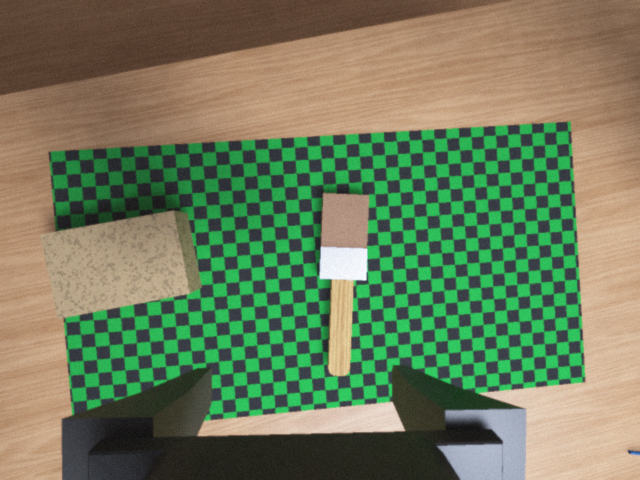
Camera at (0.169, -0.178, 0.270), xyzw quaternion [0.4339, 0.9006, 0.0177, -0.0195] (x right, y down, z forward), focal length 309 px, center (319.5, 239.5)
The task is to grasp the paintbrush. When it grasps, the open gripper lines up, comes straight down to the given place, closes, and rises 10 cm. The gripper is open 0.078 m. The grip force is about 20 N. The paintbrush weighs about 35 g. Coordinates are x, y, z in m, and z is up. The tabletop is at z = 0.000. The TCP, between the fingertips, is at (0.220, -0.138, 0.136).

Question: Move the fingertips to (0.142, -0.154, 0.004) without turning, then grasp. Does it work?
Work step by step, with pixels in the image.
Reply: Open fingertips: (299, 227) and (389, 228)
Their height above the table: 0.004 m
Way in: clear.
The fingers overlap it by 0.008 m from their tips.
Width at the pads: 0.038 m
Once gripped, the pads press on it head-on.
Weight: about 35 g
Center of mass: (342, 271), 0.037 m horizontally from the middle of where it's gripped
The pads can hold that.
Answer: Yes
